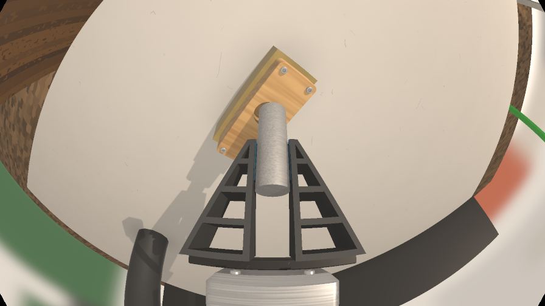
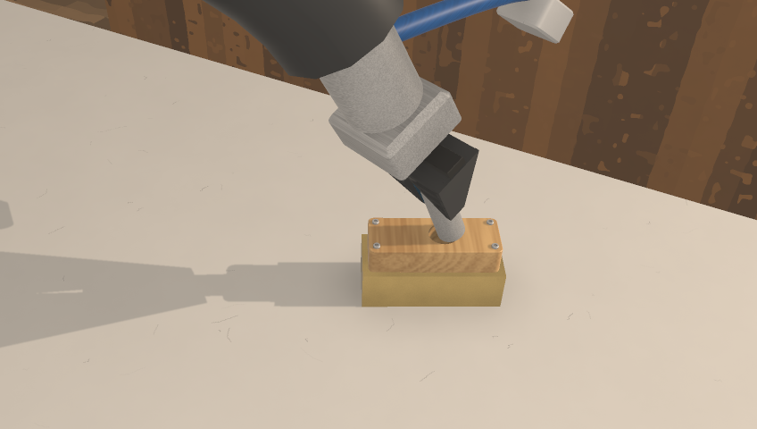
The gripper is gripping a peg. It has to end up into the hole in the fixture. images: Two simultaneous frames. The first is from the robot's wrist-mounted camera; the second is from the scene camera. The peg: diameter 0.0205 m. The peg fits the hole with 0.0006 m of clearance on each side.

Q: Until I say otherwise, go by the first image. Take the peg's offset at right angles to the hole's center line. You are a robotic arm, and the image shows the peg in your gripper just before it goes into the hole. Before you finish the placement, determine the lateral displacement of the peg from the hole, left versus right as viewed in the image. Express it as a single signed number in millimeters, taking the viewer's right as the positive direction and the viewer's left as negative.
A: +4.4 mm
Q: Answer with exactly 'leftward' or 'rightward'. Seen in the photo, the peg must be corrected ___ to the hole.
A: leftward
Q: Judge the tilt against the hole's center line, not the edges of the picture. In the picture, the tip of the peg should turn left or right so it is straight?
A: left
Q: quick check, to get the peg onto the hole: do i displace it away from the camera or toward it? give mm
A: away from the camera, 3.1 mm
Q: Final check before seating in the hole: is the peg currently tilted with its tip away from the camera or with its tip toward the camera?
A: It is tilted with its tip 19° toward the camera.
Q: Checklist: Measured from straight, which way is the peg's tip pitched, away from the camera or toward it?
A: The tip is pitched 19° toward the camera.
